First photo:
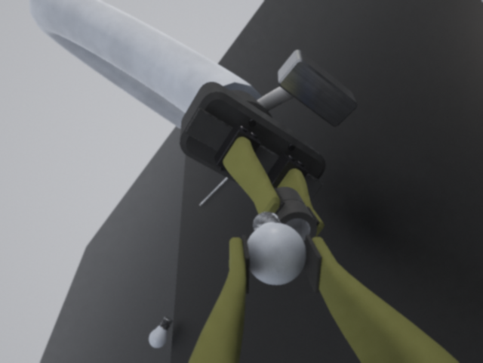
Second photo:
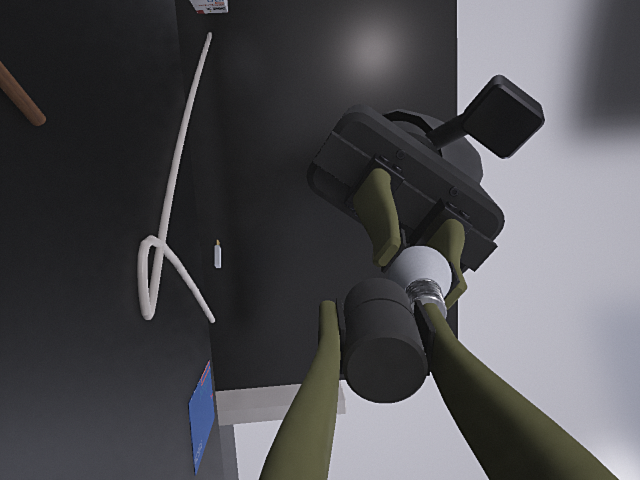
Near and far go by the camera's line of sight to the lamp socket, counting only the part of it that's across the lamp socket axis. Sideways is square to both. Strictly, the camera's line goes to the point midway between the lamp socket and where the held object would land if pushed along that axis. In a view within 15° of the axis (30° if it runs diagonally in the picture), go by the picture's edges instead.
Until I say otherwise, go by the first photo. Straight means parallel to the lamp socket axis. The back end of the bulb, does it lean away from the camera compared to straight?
No
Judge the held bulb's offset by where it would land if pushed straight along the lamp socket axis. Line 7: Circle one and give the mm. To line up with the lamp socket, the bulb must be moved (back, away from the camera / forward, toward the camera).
Back, away from the camera, 11 mm
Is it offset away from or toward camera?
Toward
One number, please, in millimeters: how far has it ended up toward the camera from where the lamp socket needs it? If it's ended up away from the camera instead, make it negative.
+11 mm
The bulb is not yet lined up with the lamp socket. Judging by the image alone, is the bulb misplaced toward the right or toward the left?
Toward the left
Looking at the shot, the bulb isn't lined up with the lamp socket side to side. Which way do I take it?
Right
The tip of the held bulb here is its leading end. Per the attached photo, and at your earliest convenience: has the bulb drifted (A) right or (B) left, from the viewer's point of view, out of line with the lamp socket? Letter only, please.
B
